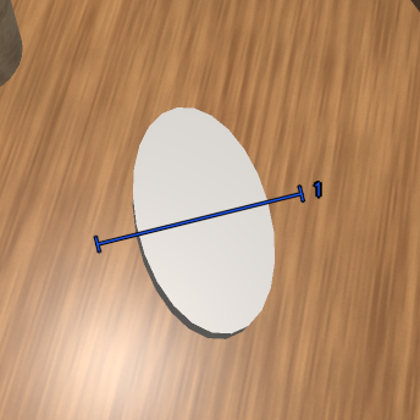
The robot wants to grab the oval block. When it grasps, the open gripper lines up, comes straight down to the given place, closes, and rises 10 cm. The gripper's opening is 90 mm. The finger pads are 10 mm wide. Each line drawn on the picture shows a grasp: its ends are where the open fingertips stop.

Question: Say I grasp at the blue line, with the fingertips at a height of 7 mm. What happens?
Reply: It's held firmly, and lifts cleanly.
